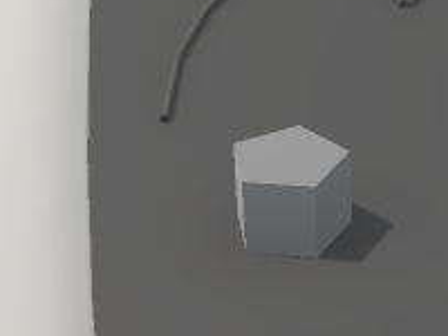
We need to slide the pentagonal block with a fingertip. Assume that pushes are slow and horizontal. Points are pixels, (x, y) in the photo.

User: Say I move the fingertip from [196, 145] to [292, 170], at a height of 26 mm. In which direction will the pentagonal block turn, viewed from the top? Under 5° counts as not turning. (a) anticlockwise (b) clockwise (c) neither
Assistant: c
